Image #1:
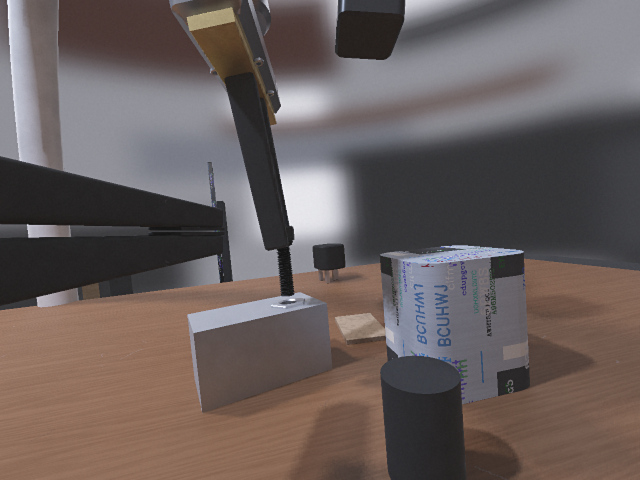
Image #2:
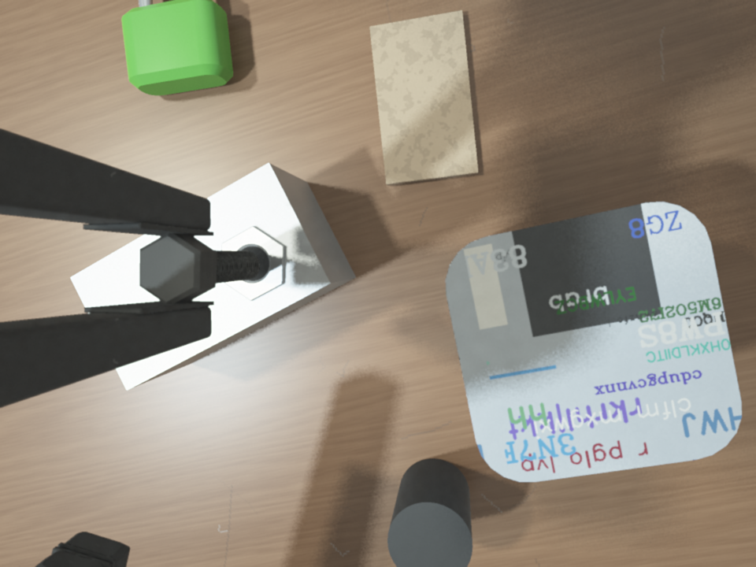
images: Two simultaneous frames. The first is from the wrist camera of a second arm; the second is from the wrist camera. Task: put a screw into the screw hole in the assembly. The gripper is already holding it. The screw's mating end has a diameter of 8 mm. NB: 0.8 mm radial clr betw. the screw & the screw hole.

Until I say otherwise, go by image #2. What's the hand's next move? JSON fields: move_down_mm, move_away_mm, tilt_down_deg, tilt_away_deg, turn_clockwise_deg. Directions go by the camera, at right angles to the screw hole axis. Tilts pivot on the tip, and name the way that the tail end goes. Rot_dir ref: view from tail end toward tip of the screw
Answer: {"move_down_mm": -0.4, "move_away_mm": 0.0, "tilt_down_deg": 0, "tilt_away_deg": 0, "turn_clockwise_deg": 0}
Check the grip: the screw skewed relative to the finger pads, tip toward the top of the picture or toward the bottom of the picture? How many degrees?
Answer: 1° up
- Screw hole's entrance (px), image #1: (288, 301)
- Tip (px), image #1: (287, 295)
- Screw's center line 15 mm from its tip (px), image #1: (285, 268)
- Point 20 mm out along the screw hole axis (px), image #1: (285, 266)
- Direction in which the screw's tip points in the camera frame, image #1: [0.09, 0.99, 0.06]
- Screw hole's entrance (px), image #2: (251, 263)
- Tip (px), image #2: (246, 265)
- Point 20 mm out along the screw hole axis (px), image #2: (218, 264)
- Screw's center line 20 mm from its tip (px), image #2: (210, 267)
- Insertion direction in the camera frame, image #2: [0.15, -0.05, 0.99]
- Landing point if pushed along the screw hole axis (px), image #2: (251, 265)
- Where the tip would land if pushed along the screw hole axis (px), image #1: (288, 301)
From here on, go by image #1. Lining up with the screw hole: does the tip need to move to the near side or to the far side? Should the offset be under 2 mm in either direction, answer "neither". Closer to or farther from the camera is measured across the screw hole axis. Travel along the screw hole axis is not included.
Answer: neither
